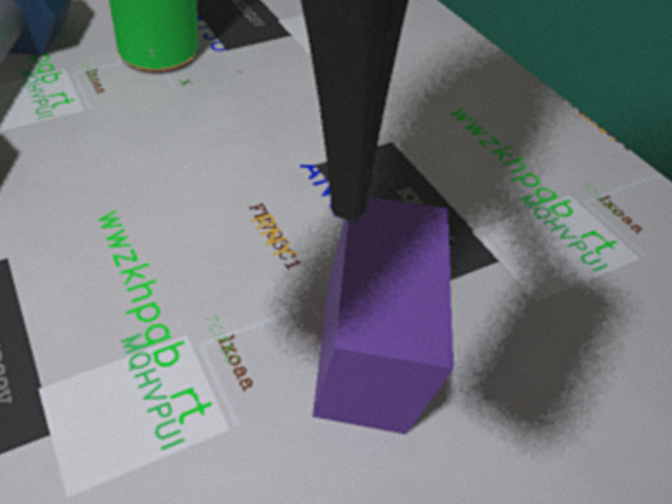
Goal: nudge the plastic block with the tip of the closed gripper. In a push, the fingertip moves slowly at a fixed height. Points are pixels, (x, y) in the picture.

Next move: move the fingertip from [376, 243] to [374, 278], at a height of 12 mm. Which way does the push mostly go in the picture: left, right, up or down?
down

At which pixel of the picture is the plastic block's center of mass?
[378, 315]

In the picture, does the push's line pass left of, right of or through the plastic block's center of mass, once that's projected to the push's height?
Through it

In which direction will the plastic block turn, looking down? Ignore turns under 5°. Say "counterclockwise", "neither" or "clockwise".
neither
